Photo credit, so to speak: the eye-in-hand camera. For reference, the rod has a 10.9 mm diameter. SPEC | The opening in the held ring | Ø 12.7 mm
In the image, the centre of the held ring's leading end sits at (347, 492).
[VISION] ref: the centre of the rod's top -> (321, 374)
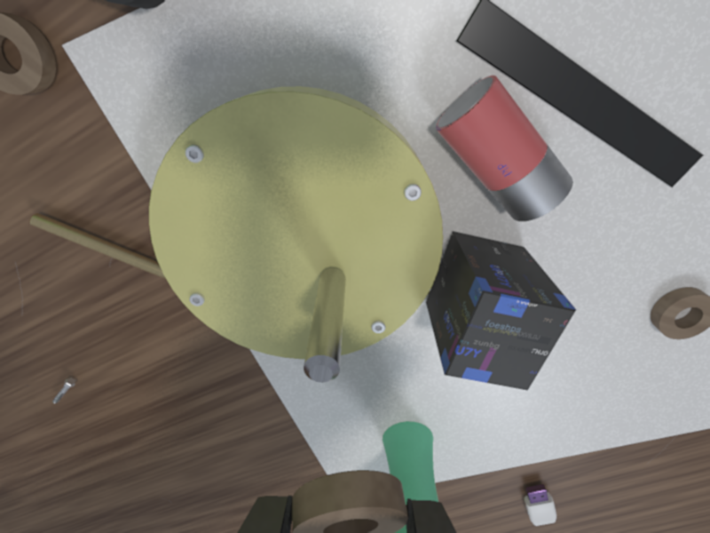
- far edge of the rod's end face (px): (320, 382)
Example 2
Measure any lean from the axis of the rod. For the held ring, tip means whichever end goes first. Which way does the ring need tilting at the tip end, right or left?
Right
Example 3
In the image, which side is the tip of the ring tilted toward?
Left
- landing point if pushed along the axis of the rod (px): (350, 398)
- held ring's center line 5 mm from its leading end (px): (349, 516)
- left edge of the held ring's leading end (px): (292, 498)
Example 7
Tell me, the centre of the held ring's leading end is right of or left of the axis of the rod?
right
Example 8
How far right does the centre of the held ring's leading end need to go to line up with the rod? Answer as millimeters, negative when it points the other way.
-9.5
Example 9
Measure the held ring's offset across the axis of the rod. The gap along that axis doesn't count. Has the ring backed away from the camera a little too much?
Yes
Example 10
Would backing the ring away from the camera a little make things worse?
Yes
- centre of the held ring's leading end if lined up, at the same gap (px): (309, 465)
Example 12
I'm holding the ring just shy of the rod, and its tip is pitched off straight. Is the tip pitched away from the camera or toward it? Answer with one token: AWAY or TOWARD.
TOWARD
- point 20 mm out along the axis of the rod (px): (313, 431)
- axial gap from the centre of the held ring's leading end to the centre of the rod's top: 29.2 mm
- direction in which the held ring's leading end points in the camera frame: [-0.11, -0.65, 0.75]
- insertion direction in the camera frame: [0.02, -0.47, 0.88]
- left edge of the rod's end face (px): (309, 373)
